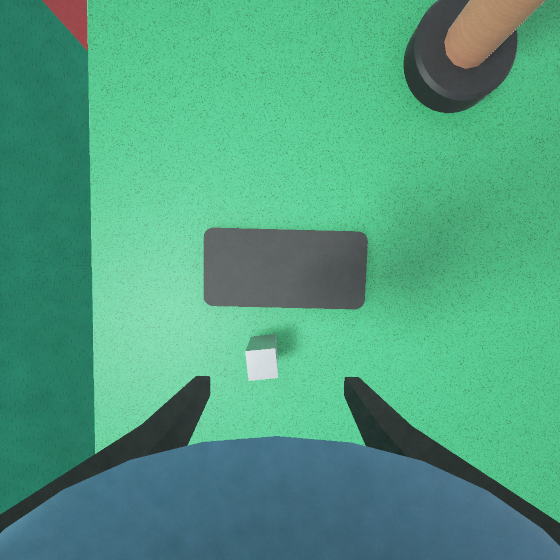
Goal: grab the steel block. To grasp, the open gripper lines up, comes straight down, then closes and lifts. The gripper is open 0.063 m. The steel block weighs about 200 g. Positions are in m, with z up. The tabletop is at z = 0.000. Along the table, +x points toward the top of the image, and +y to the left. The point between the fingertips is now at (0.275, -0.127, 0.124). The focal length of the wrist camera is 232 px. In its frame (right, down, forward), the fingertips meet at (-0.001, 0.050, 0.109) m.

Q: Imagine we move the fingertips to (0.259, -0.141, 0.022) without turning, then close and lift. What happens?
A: A finger hits the steel block on the way in.

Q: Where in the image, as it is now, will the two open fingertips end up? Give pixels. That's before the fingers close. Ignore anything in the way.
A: (258, 344) and (327, 344)

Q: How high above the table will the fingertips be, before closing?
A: 0.022 m

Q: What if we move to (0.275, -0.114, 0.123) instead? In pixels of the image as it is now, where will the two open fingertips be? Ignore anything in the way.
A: (183, 383) and (315, 384)

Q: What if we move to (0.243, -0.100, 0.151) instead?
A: (115, 511) and (289, 511)
